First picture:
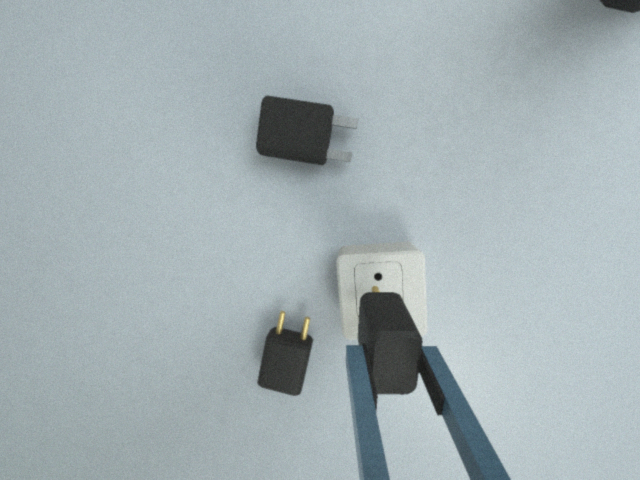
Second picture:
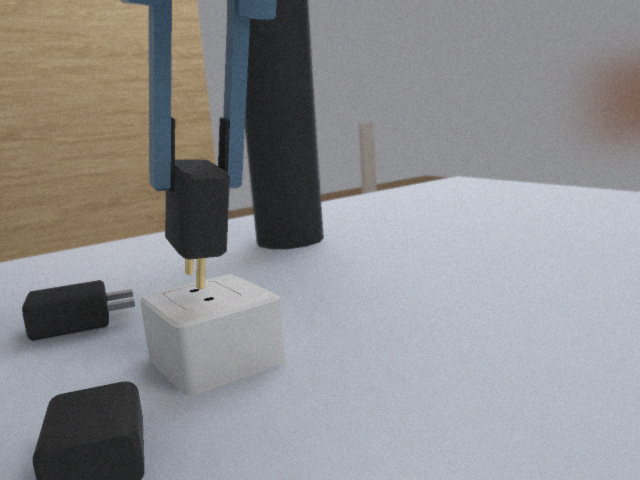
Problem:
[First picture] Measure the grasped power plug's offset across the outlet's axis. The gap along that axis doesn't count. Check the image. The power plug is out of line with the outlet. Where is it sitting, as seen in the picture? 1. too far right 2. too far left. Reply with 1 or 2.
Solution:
2

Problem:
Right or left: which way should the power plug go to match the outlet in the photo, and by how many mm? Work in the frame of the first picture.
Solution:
Right, 4.8 mm

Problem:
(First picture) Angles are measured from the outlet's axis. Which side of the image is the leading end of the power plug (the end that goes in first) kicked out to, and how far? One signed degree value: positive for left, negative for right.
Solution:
3°

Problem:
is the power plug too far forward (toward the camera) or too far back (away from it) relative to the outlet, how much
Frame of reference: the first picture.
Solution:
too far back, 3.3 mm

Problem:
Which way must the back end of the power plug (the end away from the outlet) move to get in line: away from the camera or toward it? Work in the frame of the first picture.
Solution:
Toward it

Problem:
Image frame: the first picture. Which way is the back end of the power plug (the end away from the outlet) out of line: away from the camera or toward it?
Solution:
Away from the camera

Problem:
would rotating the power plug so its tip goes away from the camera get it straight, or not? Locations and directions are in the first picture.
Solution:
yes

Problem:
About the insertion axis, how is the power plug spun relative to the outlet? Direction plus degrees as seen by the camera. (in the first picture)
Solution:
CW 6°

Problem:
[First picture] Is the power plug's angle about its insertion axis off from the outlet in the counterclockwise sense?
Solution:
No.
